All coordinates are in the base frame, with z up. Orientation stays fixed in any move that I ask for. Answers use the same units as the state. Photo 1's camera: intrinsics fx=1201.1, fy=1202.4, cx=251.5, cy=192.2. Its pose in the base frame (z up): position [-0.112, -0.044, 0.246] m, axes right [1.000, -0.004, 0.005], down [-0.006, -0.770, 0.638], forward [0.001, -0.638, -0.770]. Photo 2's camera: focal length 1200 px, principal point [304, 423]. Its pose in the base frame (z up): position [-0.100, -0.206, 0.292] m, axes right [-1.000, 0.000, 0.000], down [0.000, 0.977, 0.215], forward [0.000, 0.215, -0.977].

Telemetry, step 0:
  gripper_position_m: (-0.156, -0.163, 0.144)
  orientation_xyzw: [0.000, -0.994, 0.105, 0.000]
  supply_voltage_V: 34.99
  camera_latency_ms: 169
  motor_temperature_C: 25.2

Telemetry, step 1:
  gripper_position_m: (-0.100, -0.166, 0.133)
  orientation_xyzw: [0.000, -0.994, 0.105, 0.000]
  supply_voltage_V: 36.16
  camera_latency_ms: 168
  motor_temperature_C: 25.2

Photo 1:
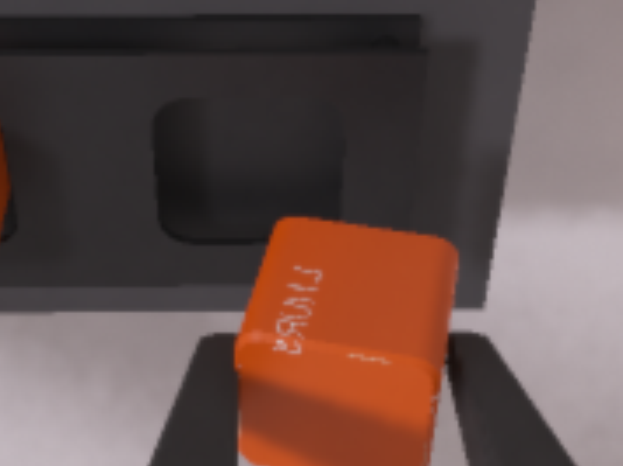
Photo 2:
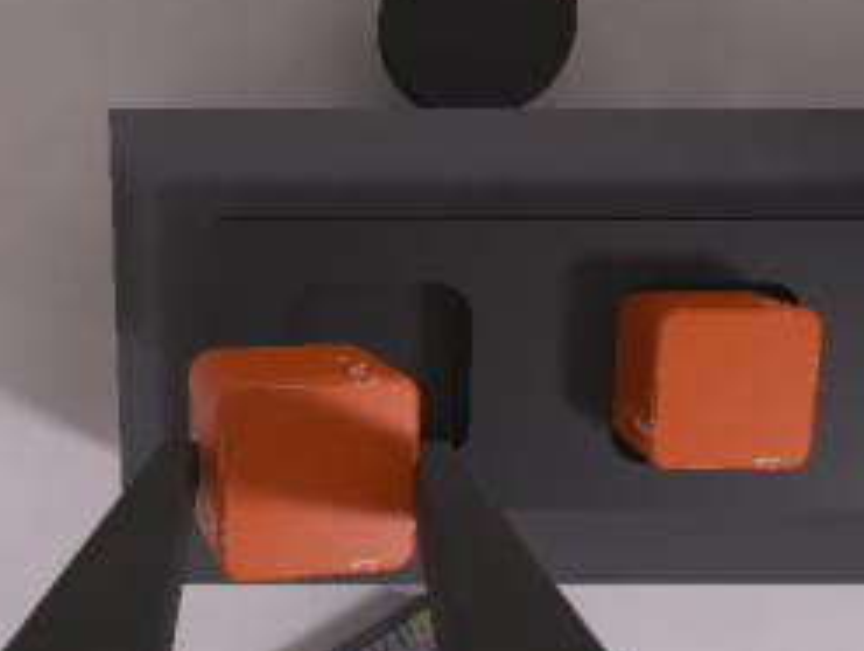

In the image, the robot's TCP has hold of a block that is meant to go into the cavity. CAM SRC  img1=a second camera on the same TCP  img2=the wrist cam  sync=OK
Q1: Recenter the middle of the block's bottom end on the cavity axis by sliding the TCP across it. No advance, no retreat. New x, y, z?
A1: (-0.116, -0.169, 0.133)
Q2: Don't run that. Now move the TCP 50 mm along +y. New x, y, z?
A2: (-0.100, -0.116, 0.133)
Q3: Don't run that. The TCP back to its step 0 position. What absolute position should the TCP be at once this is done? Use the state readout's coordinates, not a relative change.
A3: (-0.156, -0.163, 0.144)
